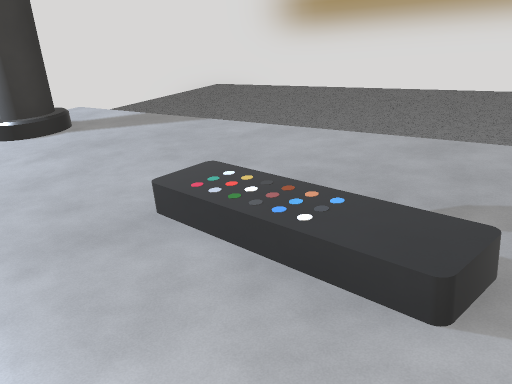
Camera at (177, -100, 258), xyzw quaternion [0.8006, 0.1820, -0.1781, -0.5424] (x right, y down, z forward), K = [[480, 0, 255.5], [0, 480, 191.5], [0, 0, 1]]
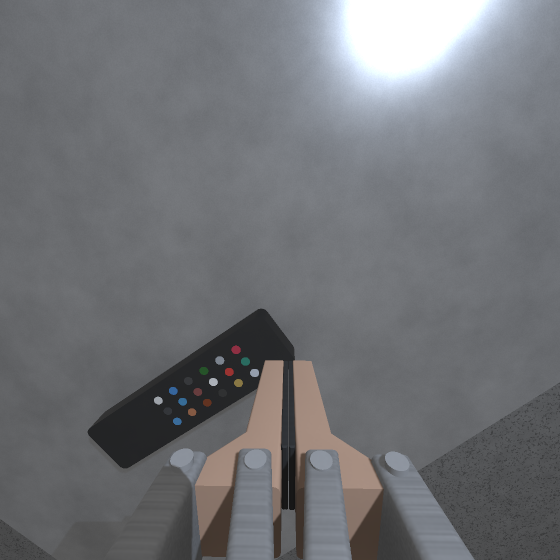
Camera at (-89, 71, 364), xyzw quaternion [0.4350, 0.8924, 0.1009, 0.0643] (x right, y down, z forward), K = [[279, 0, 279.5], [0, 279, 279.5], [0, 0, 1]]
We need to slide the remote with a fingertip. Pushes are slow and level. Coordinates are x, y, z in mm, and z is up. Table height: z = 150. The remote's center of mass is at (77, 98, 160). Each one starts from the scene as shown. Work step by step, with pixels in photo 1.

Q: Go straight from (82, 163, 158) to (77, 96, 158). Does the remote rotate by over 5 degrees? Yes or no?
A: Center of mass: (291, 218)
Path: (345, 179) to (289, 222)
The line of the push goes through the center of mass.
That leaves almost no lever to turn it.
Answer: No

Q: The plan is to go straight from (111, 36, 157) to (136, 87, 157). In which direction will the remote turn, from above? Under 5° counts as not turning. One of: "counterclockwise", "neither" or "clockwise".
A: Center of mass: (291, 218)
Path: (303, 302) to (407, 251)
Looking along the push, its line passes 58 mm right of the center of mass.
Pushing on the right turns it counterclockwise.
Answer: counterclockwise

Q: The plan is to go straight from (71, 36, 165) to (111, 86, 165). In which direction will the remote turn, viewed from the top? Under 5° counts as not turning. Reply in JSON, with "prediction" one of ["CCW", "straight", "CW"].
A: Center of mass: (291, 218)
Path: (211, 263) to (349, 226)
Looking along the push, its line passes 34 mm right of the center of mass.
Pushing on the right turns it counterclockwise.
Answer: {"prediction": "CCW"}
